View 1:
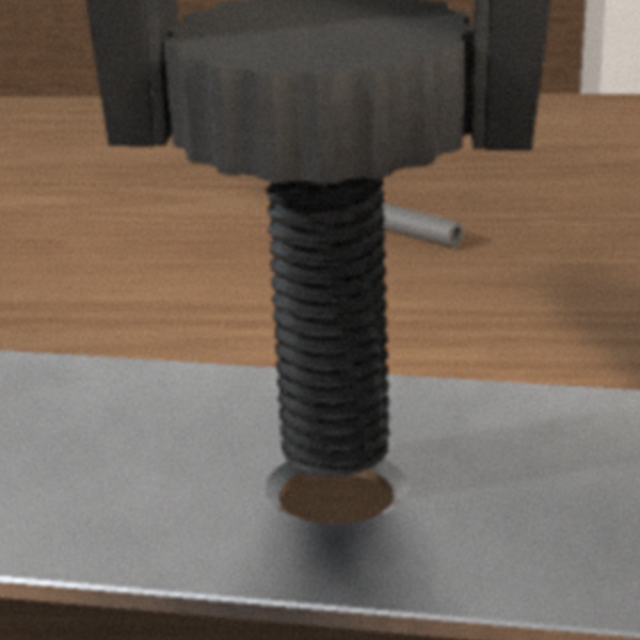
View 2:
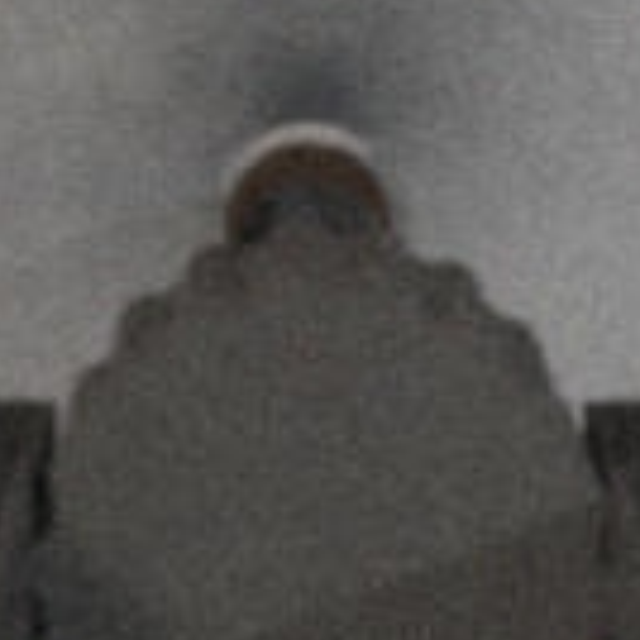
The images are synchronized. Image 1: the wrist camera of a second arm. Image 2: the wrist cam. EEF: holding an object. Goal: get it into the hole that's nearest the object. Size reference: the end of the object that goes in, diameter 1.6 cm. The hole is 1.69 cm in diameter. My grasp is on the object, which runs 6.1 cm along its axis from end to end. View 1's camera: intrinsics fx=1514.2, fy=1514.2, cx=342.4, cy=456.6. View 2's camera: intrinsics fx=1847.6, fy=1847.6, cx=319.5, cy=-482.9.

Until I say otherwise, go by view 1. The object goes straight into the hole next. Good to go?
Not yet. Shift the object 1 mm nearer to the camera. Then guide it straight in.
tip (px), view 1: (335, 450)
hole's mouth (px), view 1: (336, 485)
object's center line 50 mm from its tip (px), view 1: (322, 113)
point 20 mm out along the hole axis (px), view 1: (333, 361)
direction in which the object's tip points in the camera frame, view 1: [0.03, 0.86, 0.52]
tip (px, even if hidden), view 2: (308, 260)
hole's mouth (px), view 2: (308, 228)
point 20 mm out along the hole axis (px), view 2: (308, 309)
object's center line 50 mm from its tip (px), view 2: (319, 505)
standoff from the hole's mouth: 5 mm
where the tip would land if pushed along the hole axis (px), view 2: (308, 240)
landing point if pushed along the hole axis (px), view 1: (336, 481)
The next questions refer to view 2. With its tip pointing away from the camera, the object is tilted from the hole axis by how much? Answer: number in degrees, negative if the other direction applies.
2
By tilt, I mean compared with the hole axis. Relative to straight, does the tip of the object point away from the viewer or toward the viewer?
away
